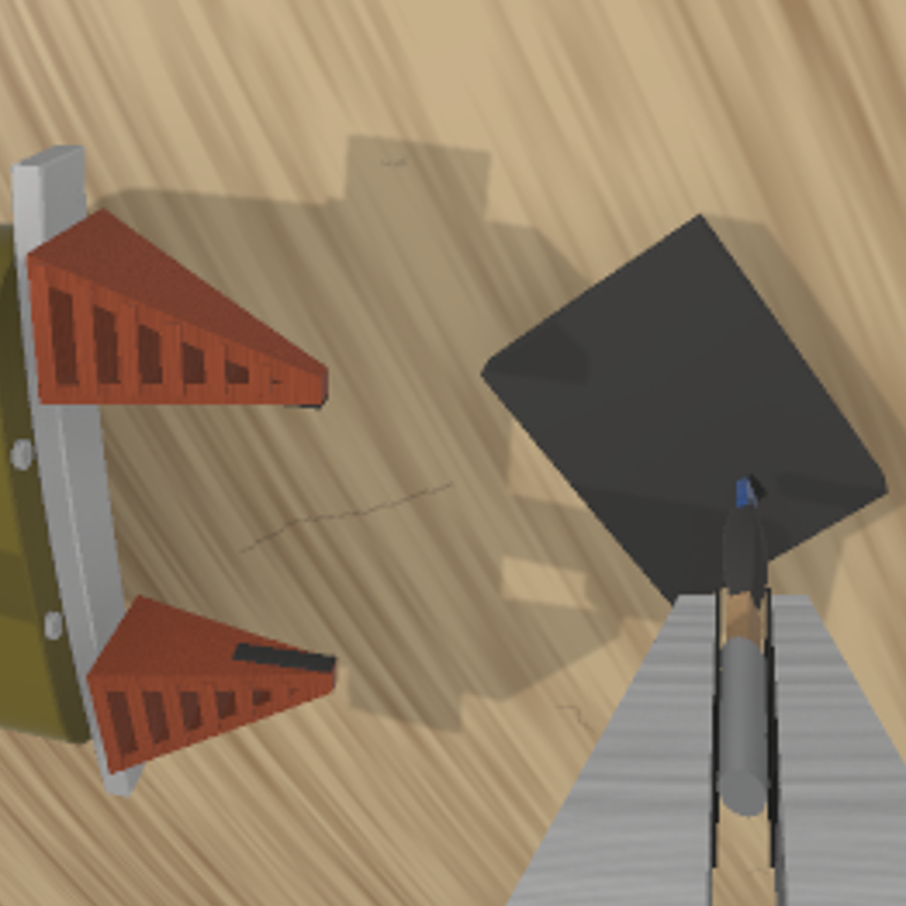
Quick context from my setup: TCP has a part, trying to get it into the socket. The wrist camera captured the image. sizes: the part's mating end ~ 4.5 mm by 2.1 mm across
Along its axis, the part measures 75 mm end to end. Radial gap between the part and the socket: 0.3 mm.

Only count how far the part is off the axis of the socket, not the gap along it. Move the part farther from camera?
Yes
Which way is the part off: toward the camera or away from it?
Toward the camera, 2 mm.
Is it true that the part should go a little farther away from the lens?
Yes
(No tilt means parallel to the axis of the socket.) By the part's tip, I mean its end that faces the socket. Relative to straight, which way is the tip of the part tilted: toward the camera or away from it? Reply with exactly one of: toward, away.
toward
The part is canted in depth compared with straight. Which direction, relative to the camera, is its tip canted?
Toward the camera
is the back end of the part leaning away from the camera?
yes
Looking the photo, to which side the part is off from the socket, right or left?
Left
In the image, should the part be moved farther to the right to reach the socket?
Yes
